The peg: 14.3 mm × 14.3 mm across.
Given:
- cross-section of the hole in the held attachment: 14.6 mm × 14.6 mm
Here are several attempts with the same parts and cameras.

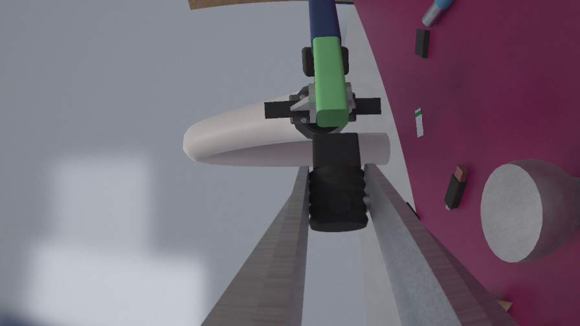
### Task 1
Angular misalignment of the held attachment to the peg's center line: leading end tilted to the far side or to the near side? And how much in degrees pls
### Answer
0°
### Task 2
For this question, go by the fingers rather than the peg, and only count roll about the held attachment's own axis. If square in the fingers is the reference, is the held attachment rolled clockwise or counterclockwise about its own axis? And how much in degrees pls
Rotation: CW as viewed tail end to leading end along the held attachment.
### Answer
0°
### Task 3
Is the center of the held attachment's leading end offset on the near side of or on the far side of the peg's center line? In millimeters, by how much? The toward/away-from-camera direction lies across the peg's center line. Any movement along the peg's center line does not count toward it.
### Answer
0.0 mm
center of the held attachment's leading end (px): [334, 143]
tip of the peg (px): [332, 118]

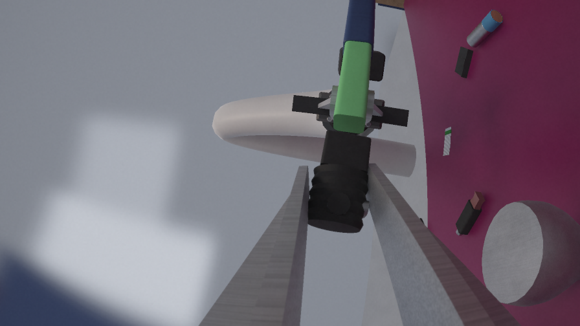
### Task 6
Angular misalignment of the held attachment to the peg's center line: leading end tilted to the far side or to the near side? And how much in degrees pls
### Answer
0°
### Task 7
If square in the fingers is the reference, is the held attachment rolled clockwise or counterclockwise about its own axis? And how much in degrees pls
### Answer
clockwise, 4°
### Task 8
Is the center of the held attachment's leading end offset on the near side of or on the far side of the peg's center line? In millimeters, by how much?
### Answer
near side, 1.8 mm
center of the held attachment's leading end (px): [346, 143]
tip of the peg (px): [349, 124]

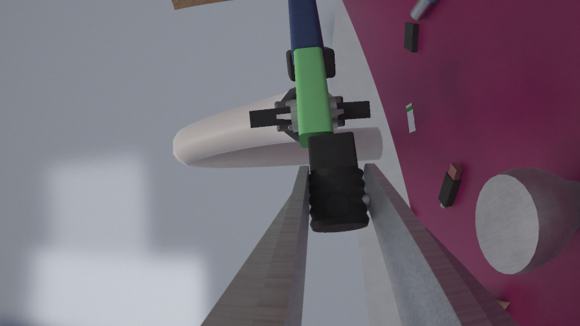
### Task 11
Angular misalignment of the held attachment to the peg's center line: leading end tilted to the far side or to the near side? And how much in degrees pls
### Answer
0°
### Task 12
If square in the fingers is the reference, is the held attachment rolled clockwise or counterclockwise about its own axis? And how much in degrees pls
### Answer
counterclockwise, 6°
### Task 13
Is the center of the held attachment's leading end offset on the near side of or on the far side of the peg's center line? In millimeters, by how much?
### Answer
far side, 2.0 mm
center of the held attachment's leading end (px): [331, 143]
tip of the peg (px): [316, 140]

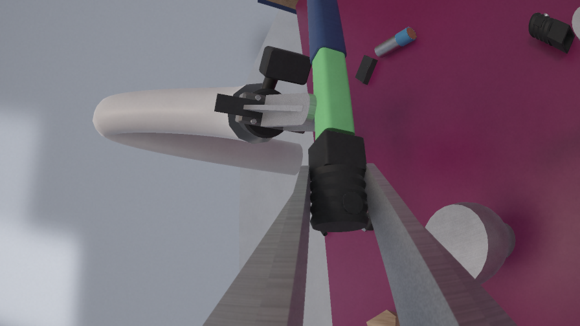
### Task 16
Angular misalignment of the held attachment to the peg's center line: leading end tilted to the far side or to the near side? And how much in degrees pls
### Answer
far side, 1°
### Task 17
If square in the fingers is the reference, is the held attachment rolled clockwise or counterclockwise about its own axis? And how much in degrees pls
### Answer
clockwise, 25°
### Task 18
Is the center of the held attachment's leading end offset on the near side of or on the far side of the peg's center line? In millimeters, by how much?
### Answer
0.0 mm
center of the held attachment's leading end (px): [335, 143]
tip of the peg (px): [334, 137]

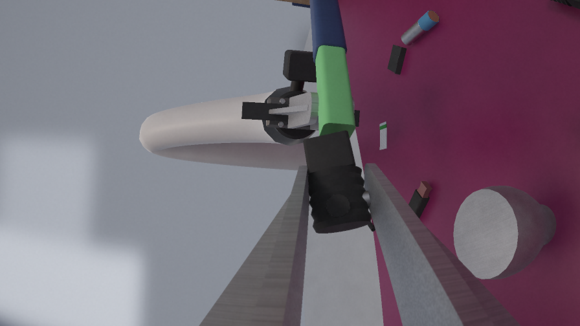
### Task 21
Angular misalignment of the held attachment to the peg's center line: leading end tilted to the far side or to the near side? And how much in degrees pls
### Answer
near side, 2°
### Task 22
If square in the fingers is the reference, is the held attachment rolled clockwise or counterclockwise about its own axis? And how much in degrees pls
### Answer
counterclockwise, 8°
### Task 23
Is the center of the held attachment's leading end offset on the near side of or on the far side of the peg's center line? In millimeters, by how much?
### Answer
near side, 1.6 mm
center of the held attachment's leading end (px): [327, 144]
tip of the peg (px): [337, 132]

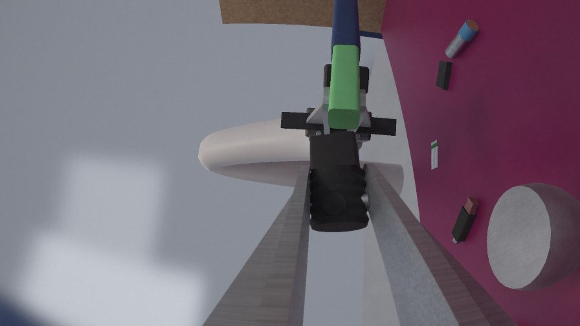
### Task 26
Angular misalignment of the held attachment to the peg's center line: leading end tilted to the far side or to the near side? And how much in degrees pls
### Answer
near side, 6°
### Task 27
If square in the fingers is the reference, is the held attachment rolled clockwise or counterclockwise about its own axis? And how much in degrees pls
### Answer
counterclockwise, 11°
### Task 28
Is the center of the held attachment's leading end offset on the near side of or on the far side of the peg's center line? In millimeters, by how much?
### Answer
0.0 mm
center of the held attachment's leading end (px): [335, 143]
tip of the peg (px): [343, 119]

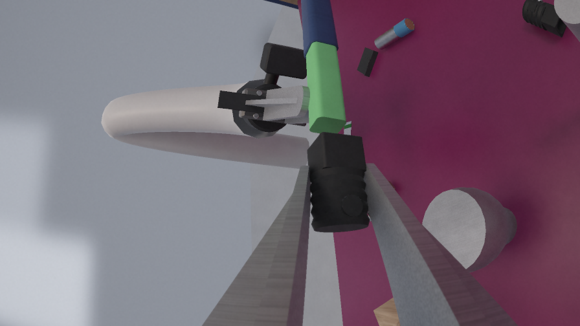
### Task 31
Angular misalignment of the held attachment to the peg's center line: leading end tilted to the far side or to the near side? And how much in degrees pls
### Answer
near side, 2°
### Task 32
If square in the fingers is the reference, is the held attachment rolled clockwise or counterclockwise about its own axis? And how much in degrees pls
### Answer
clockwise, 22°
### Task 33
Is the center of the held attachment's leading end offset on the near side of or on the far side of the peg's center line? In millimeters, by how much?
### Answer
near side, 4.4 mm
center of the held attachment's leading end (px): [333, 143]
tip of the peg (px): [327, 126]

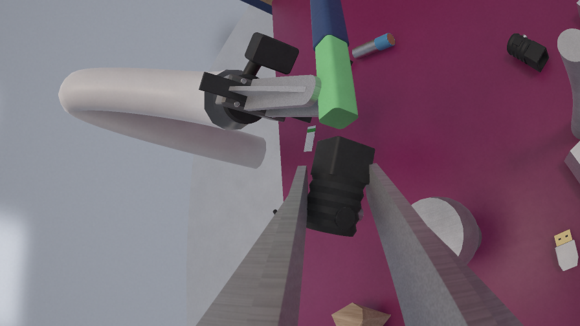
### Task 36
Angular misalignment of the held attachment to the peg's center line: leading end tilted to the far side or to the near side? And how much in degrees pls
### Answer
near side, 14°
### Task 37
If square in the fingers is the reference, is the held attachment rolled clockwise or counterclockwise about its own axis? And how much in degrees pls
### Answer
clockwise, 28°
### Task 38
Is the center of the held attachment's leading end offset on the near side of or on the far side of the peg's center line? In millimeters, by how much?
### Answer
near side, 3.4 mm
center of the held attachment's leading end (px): [345, 144]
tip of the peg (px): [338, 118]
